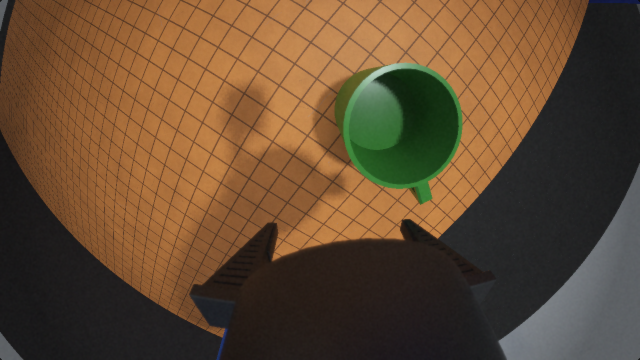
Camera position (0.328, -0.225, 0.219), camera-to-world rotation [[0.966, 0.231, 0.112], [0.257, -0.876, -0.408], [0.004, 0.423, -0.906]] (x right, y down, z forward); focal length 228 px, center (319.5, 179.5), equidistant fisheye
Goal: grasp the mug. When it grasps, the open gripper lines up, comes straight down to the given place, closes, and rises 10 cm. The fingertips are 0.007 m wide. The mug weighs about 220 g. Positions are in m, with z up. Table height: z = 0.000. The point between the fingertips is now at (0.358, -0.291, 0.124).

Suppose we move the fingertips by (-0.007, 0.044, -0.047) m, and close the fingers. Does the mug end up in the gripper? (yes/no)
yes
